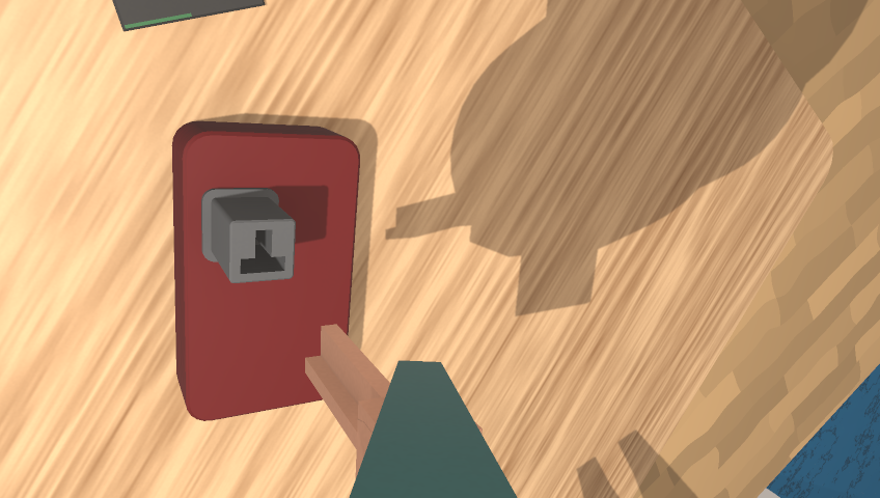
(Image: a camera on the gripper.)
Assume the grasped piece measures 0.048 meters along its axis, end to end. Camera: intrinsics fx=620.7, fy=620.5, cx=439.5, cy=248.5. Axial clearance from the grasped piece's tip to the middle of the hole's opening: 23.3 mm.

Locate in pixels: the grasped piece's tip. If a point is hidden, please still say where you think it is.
(328, 347)
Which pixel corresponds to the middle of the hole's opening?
(263, 251)
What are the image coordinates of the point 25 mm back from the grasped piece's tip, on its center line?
(375, 405)
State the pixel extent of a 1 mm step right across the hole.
4.7
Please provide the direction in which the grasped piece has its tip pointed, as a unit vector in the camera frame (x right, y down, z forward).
[-0.46, -0.25, 0.85]
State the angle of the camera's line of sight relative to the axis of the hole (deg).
23.4 deg
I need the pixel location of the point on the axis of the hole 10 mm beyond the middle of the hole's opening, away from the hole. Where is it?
(276, 266)
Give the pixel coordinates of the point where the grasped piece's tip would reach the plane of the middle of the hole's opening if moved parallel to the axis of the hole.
(293, 303)
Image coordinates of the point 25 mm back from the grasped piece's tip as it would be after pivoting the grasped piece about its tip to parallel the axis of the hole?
(380, 412)
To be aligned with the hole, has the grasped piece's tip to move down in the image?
no
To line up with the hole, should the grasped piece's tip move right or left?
left
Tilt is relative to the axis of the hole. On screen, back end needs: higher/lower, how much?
Lower, 3.5°
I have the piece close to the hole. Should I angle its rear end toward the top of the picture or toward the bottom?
Bottom
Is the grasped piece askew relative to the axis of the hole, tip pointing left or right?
right
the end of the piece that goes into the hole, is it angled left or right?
right
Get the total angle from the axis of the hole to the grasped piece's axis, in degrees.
3.9 deg
